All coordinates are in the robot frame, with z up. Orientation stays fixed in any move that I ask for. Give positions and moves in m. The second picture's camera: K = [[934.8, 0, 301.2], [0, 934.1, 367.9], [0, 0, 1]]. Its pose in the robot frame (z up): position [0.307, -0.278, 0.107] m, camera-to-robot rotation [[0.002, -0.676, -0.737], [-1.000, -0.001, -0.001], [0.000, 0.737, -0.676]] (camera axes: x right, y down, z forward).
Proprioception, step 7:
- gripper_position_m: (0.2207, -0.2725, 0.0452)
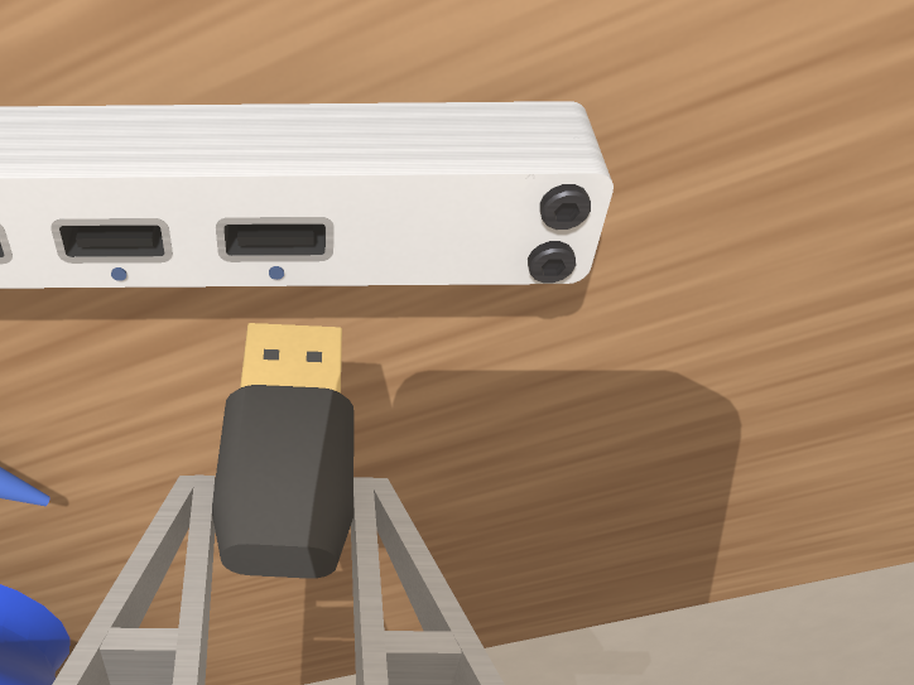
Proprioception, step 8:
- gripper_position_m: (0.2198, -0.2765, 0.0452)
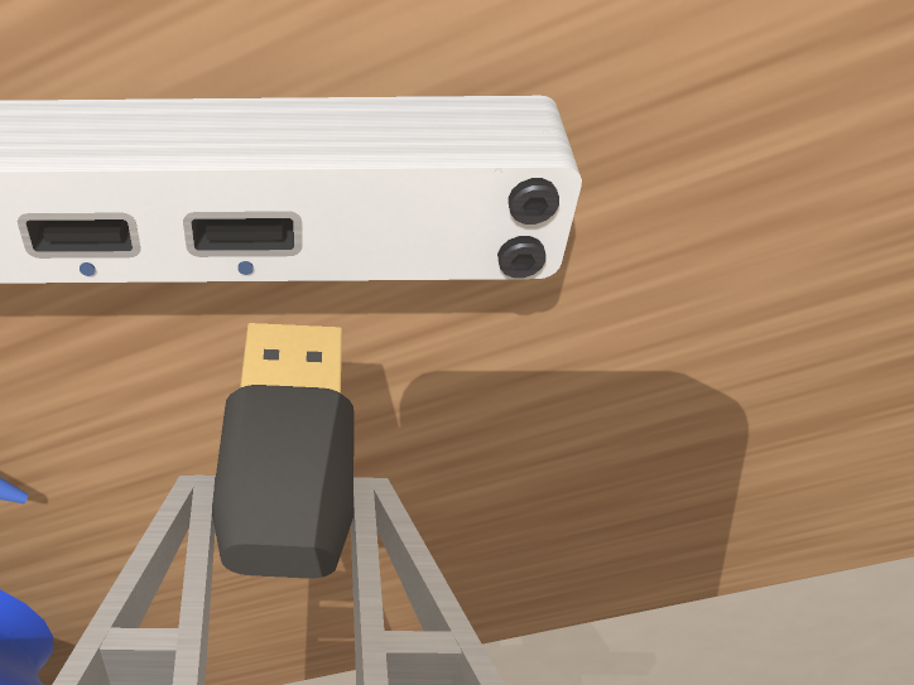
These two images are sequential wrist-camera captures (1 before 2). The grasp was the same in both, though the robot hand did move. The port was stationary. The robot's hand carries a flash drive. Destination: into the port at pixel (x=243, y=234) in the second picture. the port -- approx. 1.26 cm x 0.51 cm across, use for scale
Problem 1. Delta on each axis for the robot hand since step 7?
(-0.0009, -0.0040, 0.0000)
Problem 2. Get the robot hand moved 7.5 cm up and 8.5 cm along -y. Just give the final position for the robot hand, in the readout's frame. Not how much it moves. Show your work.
Now at (0.2198, -0.2765, 0.0452)
Move by (0.0000, -0.0850, 0.0750)
x: 0.2198 + 0.0000 = 0.2198
y: -0.2765 - 0.0850 = -0.3615
z: 0.0452 + 0.0750 = 0.1202
Final answer: (0.2198, -0.3615, 0.1202)
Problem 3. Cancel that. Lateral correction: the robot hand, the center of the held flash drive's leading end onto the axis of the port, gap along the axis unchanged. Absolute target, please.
(0.2311, -0.2701, 0.0452)
